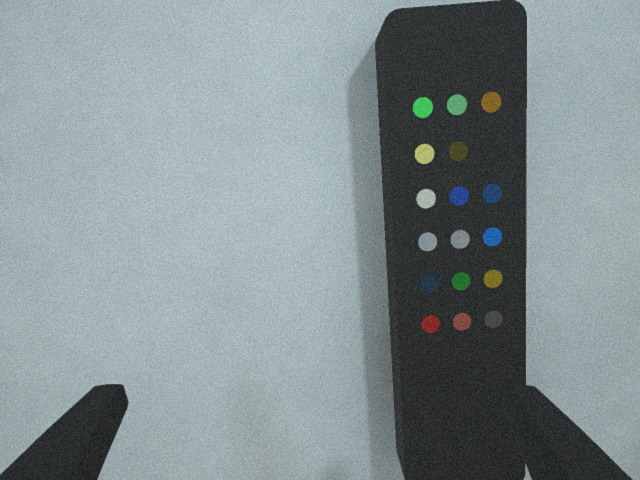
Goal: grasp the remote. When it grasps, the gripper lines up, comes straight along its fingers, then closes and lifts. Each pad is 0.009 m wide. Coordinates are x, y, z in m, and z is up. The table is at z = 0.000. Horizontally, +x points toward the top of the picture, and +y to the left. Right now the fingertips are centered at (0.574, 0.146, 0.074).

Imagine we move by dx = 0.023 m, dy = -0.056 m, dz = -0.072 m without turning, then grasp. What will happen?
It's held firmly, and lifts cleanly.

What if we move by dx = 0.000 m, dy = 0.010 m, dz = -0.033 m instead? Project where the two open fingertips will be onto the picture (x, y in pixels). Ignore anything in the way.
(139, 341) and (429, 342)

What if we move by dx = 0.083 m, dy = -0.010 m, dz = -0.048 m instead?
(200, 86) and (487, 88)

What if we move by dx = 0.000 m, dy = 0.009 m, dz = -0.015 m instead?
(118, 366) and (450, 366)

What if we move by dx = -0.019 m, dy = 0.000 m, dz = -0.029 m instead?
(169, 402) and (461, 402)

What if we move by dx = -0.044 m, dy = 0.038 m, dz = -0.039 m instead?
(78, 451) and (344, 451)
